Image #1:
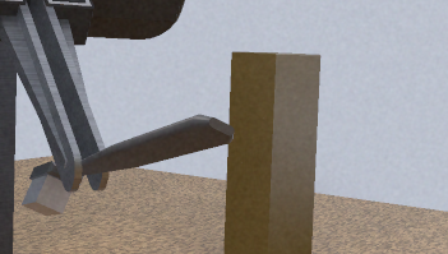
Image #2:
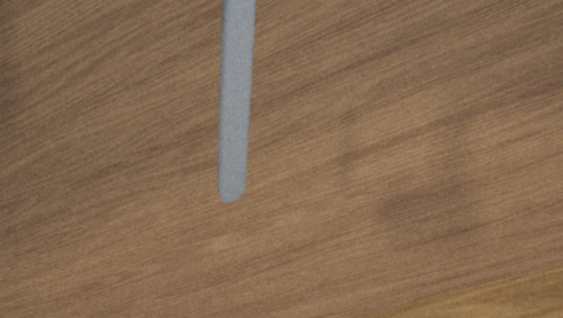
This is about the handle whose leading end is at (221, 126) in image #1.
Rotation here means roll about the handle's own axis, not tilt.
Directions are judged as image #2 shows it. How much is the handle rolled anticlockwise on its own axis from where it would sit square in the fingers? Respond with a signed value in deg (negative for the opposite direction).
26
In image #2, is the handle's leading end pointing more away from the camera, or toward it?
away
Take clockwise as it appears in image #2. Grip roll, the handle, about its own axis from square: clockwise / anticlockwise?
anticlockwise
